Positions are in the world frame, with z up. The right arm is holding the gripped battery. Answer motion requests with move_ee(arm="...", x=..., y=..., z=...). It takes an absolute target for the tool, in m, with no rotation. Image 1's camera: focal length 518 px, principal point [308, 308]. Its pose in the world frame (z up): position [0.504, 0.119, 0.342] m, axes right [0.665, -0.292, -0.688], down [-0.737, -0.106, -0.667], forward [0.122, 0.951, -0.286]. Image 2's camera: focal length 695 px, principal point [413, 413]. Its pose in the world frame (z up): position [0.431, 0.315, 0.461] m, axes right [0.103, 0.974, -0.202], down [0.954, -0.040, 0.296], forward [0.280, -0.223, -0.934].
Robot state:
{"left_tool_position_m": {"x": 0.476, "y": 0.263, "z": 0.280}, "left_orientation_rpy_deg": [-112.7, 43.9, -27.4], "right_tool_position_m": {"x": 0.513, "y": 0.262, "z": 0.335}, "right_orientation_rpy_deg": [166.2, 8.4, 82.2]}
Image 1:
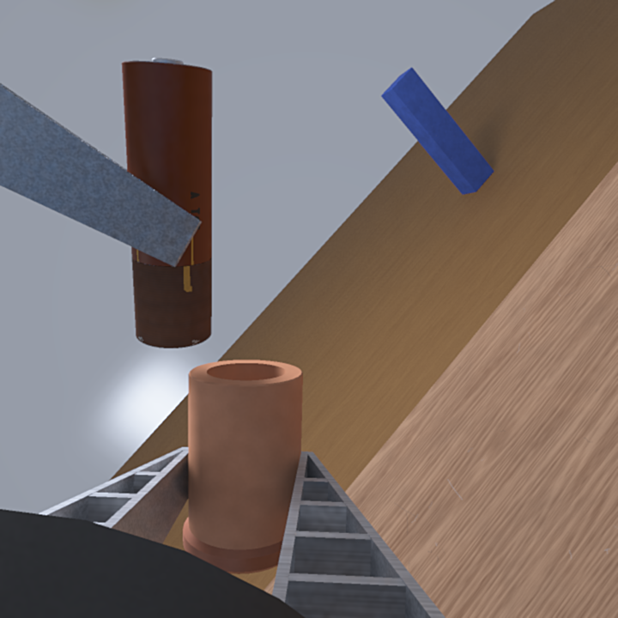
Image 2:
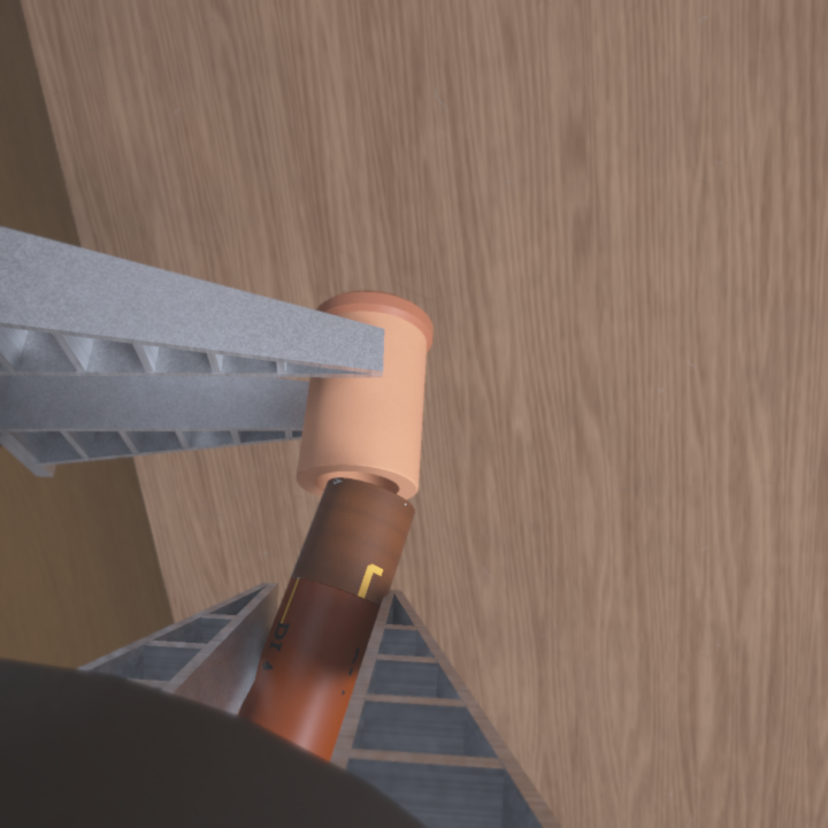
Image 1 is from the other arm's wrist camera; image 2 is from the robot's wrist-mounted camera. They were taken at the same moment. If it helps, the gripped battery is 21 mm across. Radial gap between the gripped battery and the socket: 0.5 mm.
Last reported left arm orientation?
[-112.7, 43.9, -27.4]
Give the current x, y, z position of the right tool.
{"x": 0.513, "y": 0.262, "z": 0.335}
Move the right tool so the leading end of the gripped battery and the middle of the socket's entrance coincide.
move_ee(arm="right", x=0.519, y=0.252, z=0.315)
